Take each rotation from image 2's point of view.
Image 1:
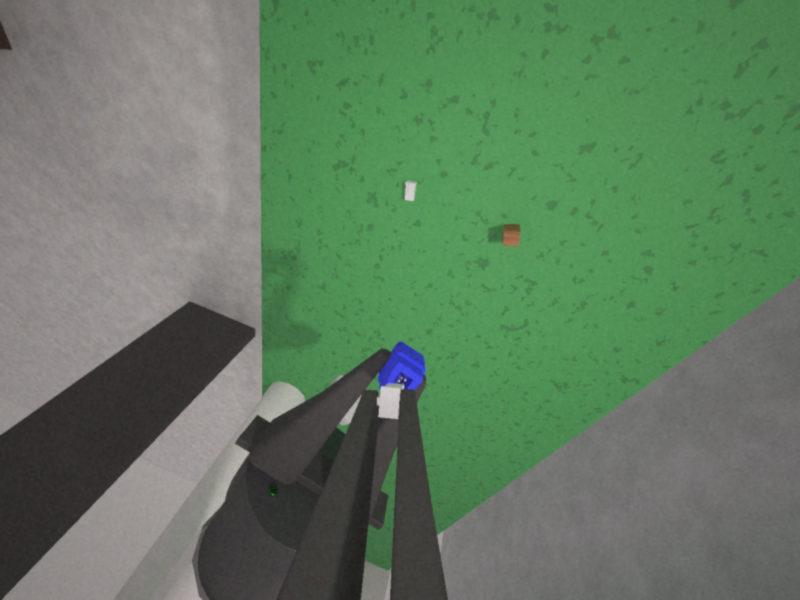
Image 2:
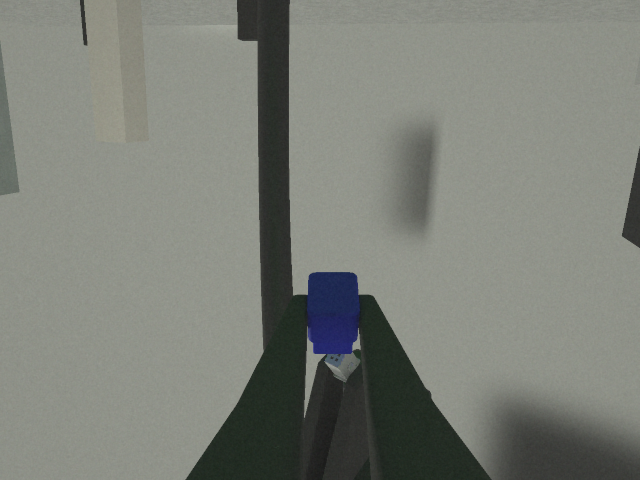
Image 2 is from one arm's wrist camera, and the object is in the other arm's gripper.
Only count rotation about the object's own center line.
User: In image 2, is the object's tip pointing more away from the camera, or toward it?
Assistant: toward
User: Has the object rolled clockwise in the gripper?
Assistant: no
